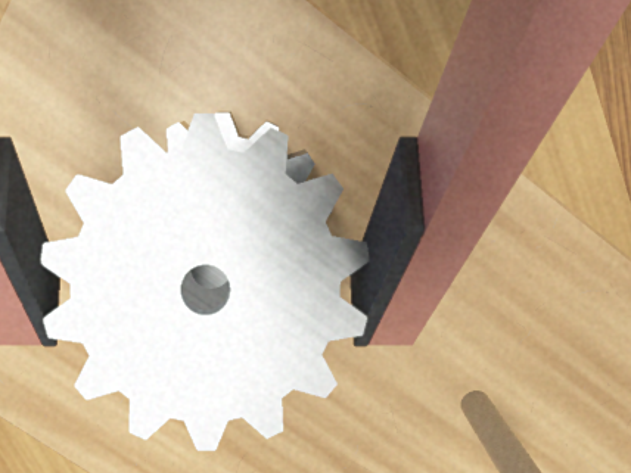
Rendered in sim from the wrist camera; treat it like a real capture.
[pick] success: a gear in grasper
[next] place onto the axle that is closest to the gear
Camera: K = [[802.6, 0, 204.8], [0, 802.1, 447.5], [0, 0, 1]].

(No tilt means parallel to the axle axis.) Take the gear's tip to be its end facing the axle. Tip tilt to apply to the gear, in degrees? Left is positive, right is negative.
-4°
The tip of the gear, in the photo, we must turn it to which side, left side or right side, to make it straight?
right
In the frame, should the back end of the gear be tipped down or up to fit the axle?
down
